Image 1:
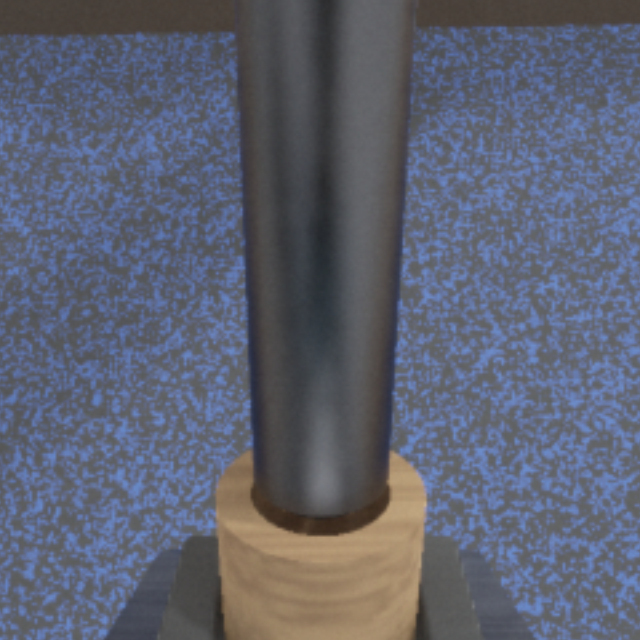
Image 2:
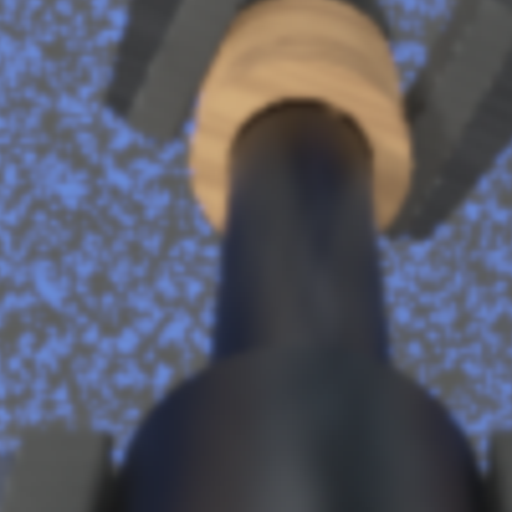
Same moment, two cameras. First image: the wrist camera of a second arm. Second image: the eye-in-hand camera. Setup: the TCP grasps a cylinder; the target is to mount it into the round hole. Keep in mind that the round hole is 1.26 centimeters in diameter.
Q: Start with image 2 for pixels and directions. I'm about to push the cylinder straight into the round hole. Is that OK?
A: Yes. It's lined up and straight, so push it straight in.
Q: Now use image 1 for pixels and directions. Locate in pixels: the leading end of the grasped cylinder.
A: (320, 489)
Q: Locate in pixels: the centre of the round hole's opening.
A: (320, 490)
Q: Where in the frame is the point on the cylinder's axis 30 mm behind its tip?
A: (323, 150)
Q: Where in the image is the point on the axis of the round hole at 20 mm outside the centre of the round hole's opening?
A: (322, 282)
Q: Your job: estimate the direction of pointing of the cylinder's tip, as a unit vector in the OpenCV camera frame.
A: [-0.01, 0.88, 0.47]
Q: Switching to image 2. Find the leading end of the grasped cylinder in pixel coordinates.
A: (300, 166)
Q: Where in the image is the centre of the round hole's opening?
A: (300, 165)
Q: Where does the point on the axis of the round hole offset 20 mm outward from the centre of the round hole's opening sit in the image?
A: (300, 274)
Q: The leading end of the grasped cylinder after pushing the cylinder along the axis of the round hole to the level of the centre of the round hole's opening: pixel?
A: (300, 165)
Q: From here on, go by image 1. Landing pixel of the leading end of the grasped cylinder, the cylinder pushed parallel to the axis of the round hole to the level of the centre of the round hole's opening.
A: (320, 490)
